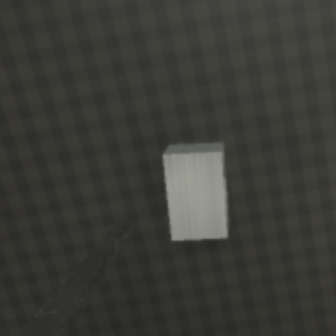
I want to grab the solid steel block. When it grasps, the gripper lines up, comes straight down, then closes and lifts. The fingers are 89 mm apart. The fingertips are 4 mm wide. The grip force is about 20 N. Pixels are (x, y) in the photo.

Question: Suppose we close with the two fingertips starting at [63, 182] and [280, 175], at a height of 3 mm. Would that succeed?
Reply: Yes.
